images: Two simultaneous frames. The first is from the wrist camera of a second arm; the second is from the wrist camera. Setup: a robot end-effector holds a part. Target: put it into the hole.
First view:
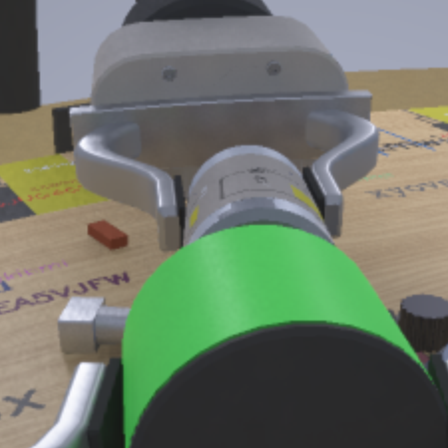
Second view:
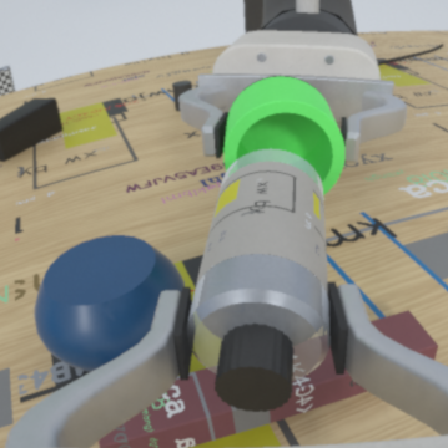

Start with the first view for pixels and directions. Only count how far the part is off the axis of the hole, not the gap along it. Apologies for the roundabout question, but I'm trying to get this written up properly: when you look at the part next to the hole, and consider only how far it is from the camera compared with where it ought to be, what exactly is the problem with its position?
It's too far from the camera
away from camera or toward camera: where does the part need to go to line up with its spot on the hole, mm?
toward camera, 2.7 mm
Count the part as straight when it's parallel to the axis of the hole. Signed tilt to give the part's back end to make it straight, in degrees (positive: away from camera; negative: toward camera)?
-5°
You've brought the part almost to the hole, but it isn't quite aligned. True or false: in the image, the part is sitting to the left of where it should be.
False
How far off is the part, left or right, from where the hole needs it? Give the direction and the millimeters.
5.1 mm right
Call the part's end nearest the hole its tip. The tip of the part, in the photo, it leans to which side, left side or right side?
left
